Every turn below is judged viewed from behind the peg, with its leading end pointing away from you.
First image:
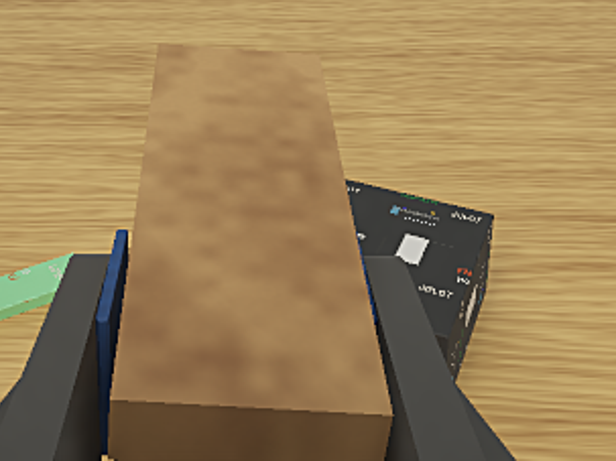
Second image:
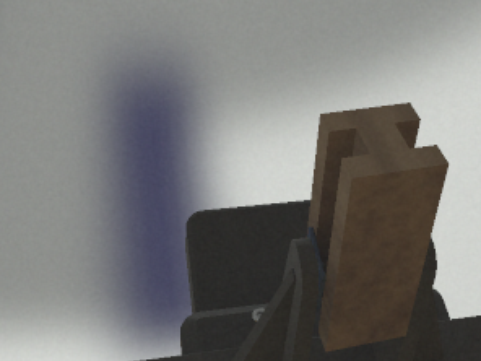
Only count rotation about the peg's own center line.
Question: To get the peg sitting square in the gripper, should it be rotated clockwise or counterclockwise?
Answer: Counterclockwise
